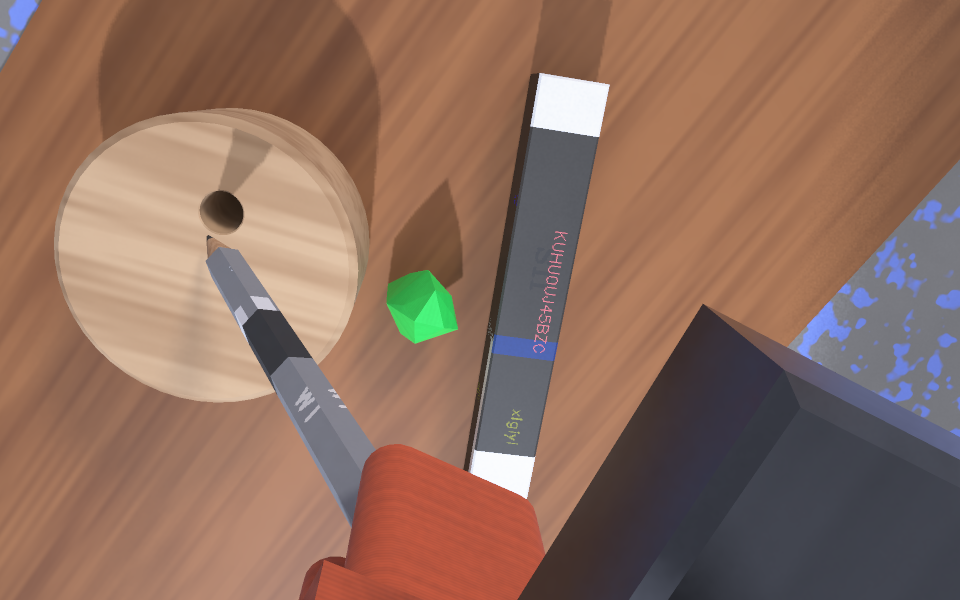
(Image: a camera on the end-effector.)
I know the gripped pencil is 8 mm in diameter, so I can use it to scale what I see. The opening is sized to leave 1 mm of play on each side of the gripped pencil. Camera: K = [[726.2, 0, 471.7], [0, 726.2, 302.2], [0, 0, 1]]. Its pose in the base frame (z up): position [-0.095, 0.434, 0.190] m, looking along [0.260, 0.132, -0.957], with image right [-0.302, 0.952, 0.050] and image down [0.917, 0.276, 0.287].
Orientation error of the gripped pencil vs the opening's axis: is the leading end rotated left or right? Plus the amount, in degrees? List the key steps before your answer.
Leading end at (208, 236)
50 mm back along its center line: (266, 330)
If it were straight, that would be at (116, 298)
The difference has a component of 133.3 px right
At about 6.02 px/mm, that's 133.3 / 6.02 = 22.1 mm
Its tail end leans asin(22.1 / 50) = 26° that way, so its leading end points left
Final answer: Left, 26°

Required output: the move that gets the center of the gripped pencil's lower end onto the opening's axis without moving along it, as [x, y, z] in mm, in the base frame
[-5.4, 0.7, 0.0]

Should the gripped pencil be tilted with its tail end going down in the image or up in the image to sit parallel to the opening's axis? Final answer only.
Up

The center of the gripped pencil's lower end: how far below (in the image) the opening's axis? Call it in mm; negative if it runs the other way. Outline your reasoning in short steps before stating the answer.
Leading end at (208, 236), opening at (221, 212)
Gap along the axis ≈ 3.9 mm
Pushed straight in, it lands at (213, 233)
Its miss has a component of 20.9 px down in the image
Scale that way ≈ 4.27 px/mm
Offset = 20.9 / 4.27 = 4.9 mm
Final answer: 4.9

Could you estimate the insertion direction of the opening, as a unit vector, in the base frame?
[0.00, 0.00, -1.00]

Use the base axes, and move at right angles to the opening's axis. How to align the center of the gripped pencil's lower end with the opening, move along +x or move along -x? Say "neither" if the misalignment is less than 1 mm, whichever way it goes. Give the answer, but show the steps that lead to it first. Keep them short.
Move right ≈ 2.3 mm, along [-0.30, 0.95, 0.00]
Move down in the image ≈ -4.9 mm, along [0.95, 0.30, 0.00]
x: 2.3 × -0.3 + -4.9 × 0.95 = -5.3 mm
Final answer: -x
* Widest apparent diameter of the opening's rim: 45 px
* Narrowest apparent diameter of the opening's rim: 41 px
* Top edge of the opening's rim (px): (219, 191)
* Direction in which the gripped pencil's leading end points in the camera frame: [-0.49, -0.40, 0.78]
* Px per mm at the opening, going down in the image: 4.3
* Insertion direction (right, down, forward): [-0.05, -0.29, 0.96]
